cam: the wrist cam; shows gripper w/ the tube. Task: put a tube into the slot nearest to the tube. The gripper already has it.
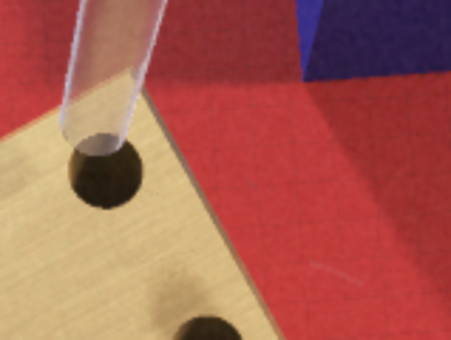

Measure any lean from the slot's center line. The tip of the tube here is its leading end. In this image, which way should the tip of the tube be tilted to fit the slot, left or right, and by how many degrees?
Right, 9 degrees
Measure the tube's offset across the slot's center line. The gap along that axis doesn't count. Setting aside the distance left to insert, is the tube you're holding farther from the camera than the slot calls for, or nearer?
Farther
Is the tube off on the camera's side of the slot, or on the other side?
the other side
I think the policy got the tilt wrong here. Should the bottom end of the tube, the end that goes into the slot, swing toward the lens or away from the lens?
away
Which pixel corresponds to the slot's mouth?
(105, 171)
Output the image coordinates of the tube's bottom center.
(93, 125)
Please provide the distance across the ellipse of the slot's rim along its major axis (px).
76
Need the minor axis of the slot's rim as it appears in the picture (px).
75
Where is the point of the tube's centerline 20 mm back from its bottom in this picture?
(109, 57)
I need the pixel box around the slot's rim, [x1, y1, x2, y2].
[67, 133, 143, 209]
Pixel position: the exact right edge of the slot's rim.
(143, 168)
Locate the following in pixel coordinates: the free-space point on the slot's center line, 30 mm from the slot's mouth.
(98, 89)
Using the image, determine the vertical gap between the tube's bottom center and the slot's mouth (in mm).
16.3
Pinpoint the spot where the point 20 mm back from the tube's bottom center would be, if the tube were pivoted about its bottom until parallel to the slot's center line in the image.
(87, 63)
